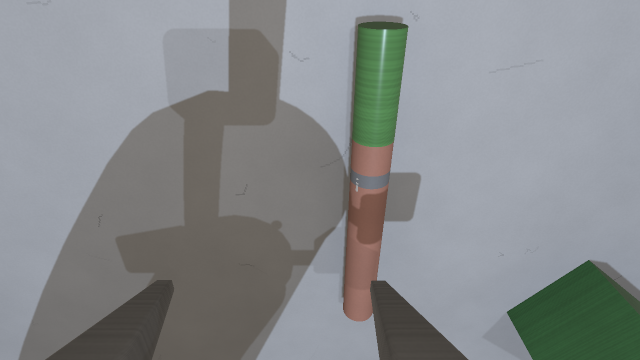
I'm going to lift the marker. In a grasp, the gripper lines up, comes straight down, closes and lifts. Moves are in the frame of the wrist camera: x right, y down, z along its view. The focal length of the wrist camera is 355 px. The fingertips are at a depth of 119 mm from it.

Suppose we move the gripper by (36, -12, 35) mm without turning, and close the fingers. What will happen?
It slips out of the fingers as they lift.

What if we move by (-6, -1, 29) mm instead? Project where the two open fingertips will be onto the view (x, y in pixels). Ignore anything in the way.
(188, 261) and (346, 262)

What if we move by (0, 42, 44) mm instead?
(213, 349) and (356, 348)

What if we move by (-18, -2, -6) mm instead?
(110, 284) and (318, 285)
